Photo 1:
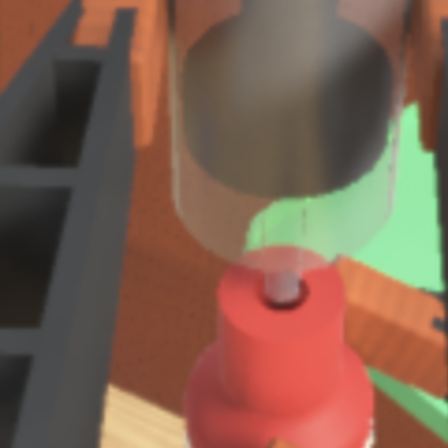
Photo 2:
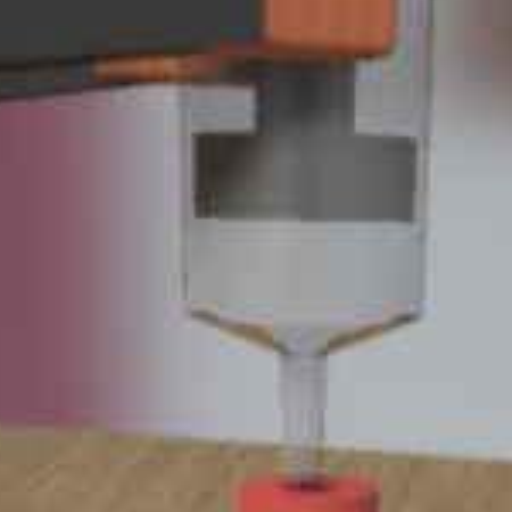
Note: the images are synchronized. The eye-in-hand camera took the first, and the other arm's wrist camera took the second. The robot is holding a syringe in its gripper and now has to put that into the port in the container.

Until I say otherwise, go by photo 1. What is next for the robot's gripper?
It's lined up and straight, so guide it straight in.
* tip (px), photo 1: (282, 288)
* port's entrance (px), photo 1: (282, 291)
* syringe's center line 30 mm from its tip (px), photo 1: (289, 34)
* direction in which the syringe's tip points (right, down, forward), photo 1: [-0.05, 0.81, 0.59]
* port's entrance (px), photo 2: (309, 487)
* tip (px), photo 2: (303, 476)
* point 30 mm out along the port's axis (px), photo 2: (311, 95)
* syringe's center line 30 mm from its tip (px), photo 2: (305, 82)
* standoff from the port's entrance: 0.9 mm
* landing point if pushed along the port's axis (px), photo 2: (303, 487)
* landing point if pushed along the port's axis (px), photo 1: (281, 295)
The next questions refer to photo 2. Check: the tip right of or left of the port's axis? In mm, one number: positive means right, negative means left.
-0.5
